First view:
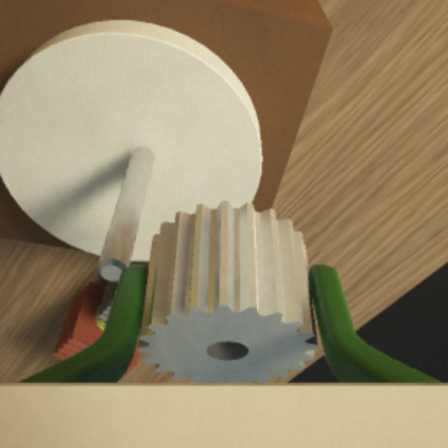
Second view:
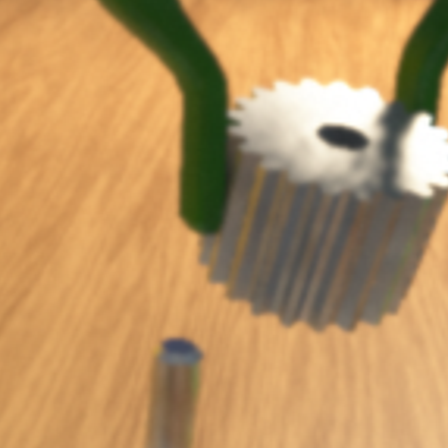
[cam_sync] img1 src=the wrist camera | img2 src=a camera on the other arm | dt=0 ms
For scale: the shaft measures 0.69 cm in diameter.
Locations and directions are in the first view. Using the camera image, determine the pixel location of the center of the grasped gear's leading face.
(228, 251)

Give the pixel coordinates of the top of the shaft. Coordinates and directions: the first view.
(111, 273)

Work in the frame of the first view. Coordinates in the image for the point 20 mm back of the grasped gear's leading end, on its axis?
(227, 345)

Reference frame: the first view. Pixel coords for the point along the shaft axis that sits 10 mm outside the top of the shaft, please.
(102, 308)

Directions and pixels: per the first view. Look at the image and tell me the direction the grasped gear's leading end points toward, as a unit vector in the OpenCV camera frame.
[0.00, -0.72, 0.70]

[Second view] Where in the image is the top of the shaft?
(178, 345)

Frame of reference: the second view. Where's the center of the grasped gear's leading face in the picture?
(301, 265)

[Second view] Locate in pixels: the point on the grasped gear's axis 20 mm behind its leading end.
(340, 143)

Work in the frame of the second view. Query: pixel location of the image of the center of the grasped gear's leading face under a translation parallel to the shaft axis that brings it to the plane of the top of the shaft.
(297, 286)

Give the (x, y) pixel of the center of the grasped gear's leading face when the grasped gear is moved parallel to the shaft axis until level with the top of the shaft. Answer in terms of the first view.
(228, 240)

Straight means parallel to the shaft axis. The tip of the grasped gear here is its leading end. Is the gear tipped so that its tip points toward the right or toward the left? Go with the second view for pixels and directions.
Its tip points toward the left.

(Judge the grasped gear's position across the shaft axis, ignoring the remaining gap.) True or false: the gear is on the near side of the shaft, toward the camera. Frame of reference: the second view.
False

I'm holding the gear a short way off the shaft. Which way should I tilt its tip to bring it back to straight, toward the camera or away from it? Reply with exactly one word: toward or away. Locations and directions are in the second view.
toward
